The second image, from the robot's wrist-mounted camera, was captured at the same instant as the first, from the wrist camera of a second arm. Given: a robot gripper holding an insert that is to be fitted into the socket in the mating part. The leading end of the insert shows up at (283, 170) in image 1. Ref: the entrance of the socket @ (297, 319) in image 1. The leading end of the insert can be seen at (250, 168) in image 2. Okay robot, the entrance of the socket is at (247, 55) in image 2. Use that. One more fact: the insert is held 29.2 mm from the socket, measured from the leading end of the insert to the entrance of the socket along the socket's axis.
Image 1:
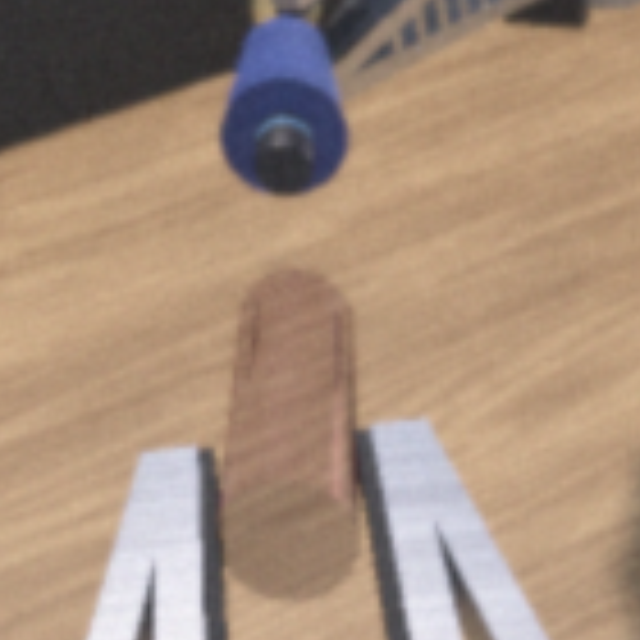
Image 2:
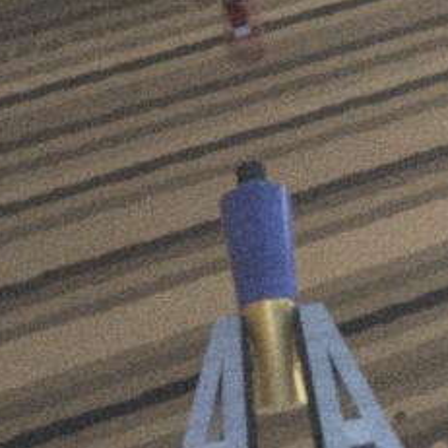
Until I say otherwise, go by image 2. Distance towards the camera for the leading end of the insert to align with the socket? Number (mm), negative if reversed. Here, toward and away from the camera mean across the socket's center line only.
2.8
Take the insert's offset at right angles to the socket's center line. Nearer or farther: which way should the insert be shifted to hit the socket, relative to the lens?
Nearer
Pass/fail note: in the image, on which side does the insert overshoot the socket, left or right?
Left
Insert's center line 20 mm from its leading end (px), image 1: (284, 83)
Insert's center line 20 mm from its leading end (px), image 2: (262, 264)
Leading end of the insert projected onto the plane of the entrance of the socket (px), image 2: (237, 63)
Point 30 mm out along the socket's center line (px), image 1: (304, 141)
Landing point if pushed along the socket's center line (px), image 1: (271, 349)
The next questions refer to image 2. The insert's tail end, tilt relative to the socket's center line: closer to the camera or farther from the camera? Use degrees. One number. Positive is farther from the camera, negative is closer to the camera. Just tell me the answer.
2
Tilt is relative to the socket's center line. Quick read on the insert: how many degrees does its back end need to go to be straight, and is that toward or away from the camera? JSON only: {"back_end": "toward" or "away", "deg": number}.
{"back_end": "toward", "deg": 2}
